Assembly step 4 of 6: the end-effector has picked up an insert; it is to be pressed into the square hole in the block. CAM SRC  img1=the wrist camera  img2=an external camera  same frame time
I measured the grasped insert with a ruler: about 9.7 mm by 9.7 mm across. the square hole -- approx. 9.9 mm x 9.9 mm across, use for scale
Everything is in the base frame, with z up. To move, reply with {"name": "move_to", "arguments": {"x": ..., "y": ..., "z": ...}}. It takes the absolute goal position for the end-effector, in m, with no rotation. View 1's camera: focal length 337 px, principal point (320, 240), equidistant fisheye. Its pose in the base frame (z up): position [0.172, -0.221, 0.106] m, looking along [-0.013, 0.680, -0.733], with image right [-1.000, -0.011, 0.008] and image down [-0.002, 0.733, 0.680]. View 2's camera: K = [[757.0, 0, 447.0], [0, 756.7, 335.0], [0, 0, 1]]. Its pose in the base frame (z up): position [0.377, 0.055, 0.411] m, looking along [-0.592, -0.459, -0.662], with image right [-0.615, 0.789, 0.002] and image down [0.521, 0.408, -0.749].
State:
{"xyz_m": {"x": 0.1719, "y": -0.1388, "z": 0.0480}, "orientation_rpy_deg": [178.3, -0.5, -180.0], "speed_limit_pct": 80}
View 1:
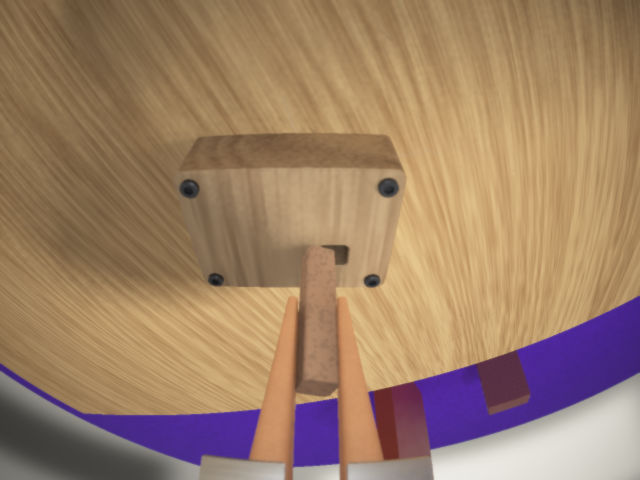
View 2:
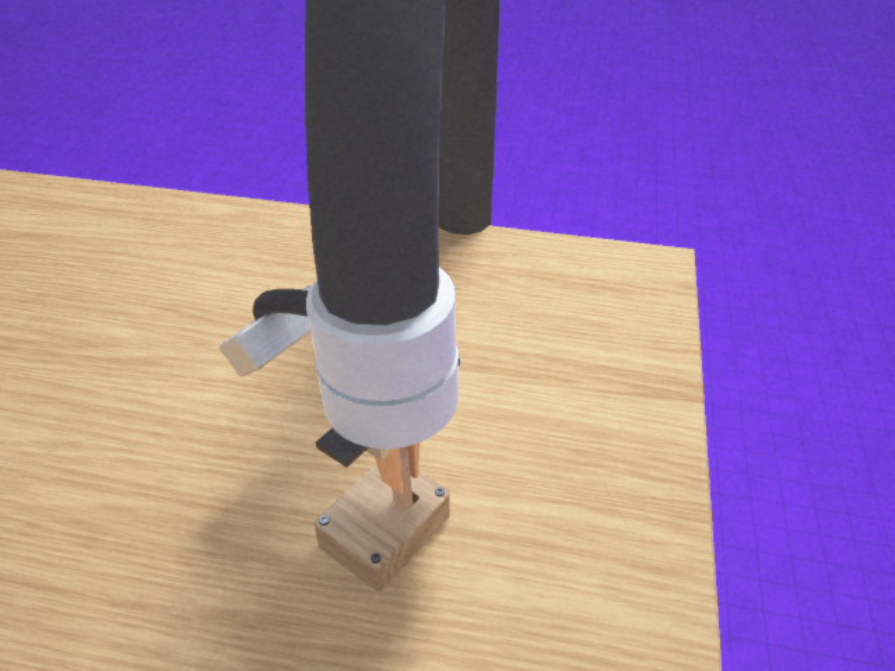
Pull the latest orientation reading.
[178.3, -0.5, -180.0]

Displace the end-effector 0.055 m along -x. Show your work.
Now at {"x": 0.1719, "y": -0.1388, "z": 0.0480}
Move by {"x": -0.0550, "y": 0.0000, "z": 0.0000}
x: 0.1719 - 0.0550 = 0.1169
y: -0.1388 + 0.0000 = -0.1388
z: 0.0480 + 0.0000 = 0.0480
So: {"name": "move_to", "arguments": {"x": 0.1169, "y": -0.1388, "z": 0.0480}}

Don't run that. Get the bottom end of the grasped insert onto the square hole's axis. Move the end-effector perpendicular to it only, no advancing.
{"name": "move_to", "arguments": {"x": 0.1664, "y": -0.1388, "z": 0.0480}}
